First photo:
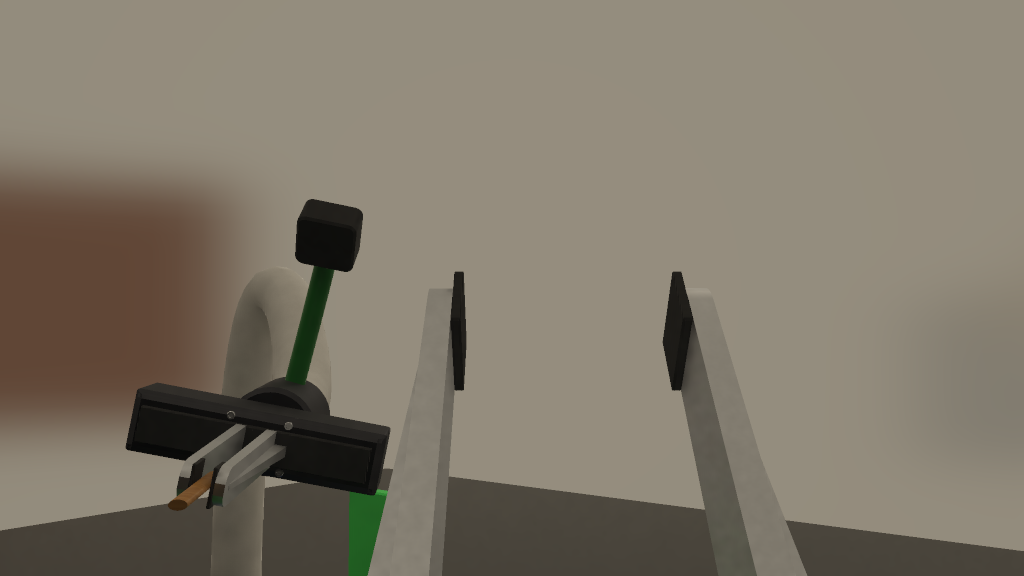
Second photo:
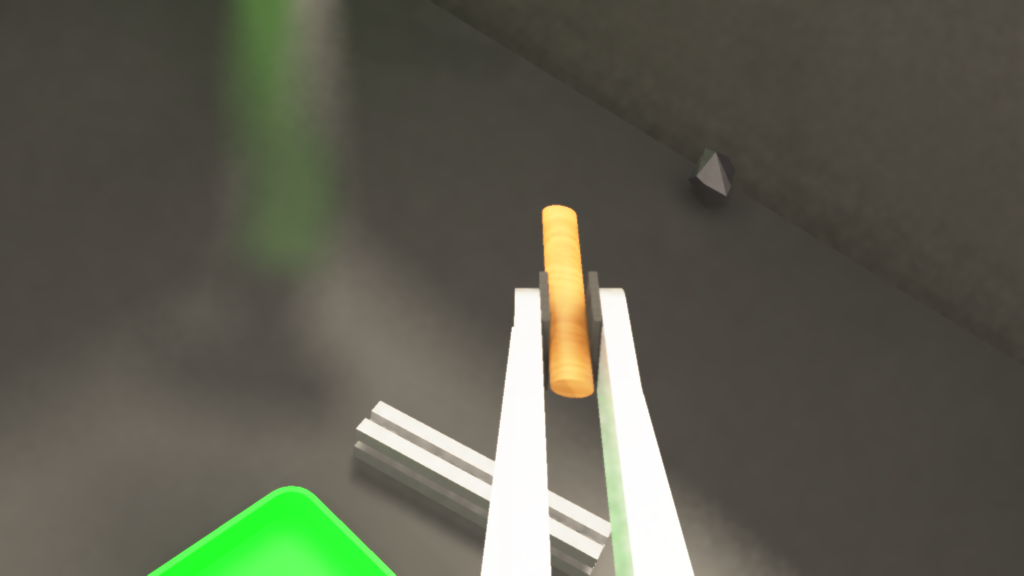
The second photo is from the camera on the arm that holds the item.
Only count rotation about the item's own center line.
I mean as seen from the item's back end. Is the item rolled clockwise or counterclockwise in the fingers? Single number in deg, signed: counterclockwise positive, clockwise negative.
-11.2

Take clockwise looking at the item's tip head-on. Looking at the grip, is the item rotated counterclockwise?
Yes
